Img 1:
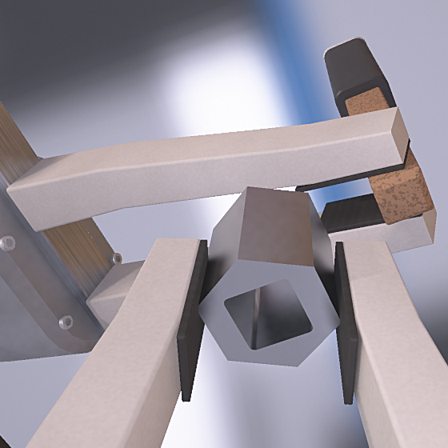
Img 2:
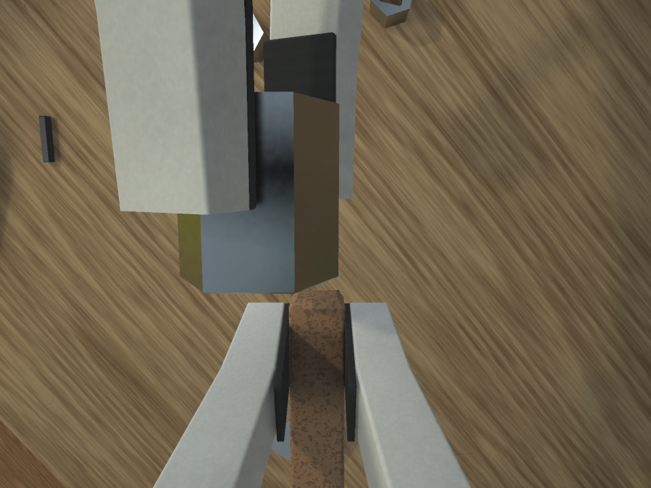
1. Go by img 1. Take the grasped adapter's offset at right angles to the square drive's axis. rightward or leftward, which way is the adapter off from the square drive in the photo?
leftward
